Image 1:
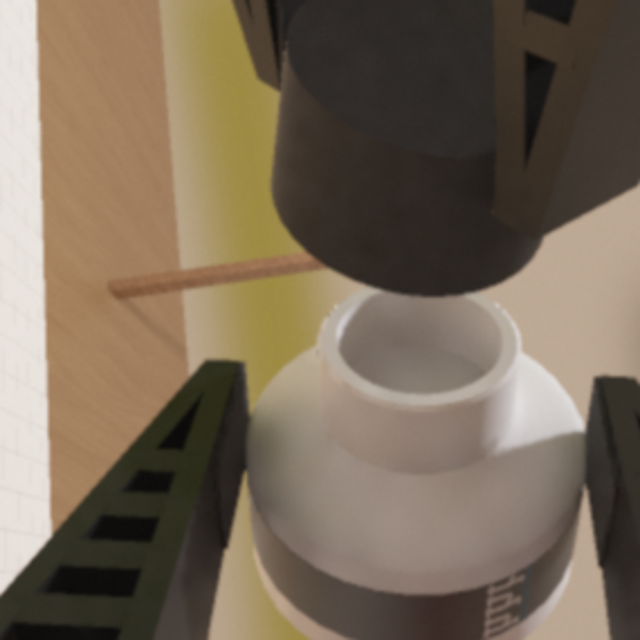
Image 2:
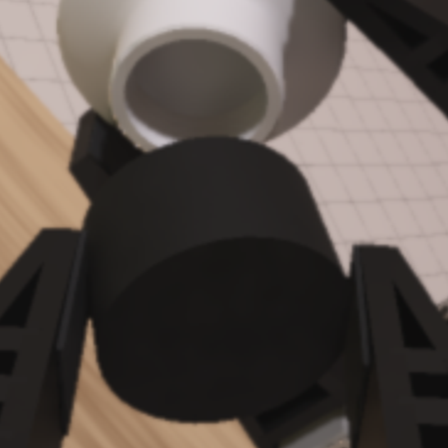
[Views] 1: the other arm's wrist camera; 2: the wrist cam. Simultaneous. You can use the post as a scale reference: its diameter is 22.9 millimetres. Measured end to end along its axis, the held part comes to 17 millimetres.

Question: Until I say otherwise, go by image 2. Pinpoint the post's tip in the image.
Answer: (195, 99)
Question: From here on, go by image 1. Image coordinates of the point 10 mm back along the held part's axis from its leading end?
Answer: (428, 115)
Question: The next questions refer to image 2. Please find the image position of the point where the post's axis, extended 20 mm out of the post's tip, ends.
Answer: (186, 199)
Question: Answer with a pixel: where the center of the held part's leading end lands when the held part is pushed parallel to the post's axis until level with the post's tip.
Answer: (207, 122)
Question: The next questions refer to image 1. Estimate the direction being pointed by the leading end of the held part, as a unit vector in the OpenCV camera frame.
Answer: [-0.15, 0.72, 0.67]
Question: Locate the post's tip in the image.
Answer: (419, 337)
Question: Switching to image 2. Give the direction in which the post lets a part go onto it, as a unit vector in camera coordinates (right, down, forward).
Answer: [0.03, -0.55, 0.84]
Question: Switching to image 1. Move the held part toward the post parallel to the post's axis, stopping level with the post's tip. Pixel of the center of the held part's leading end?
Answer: (405, 357)
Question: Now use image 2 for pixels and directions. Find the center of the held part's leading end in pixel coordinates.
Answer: (198, 229)
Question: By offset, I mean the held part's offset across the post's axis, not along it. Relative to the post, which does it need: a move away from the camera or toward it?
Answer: toward
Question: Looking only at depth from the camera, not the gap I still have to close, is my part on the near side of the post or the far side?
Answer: It's on the far side.
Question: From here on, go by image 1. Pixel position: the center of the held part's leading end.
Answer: (409, 194)
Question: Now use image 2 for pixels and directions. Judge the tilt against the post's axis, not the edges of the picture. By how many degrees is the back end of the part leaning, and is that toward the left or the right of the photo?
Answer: 13°, toward the right.
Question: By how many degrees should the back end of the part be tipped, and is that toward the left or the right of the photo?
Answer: 13°, toward the left.
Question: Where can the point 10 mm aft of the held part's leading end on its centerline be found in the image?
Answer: (215, 290)
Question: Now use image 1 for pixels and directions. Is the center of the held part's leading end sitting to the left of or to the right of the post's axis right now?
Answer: left
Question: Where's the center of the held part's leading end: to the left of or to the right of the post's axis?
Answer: left
